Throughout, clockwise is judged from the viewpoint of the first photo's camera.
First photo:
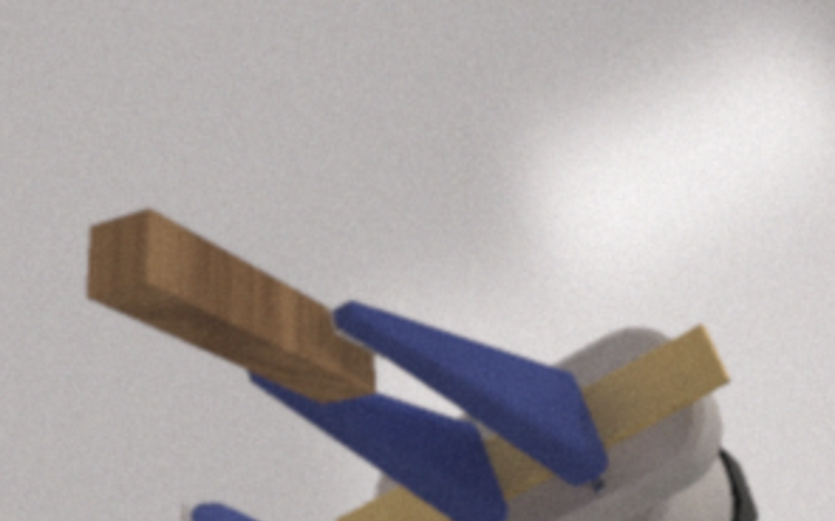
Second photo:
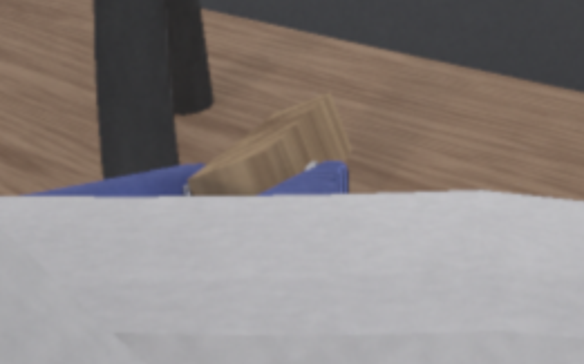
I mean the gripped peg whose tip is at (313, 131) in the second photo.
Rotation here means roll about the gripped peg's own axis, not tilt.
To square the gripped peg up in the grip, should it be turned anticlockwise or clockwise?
Anticlockwise

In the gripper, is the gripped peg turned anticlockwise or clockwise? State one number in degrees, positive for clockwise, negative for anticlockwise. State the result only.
19
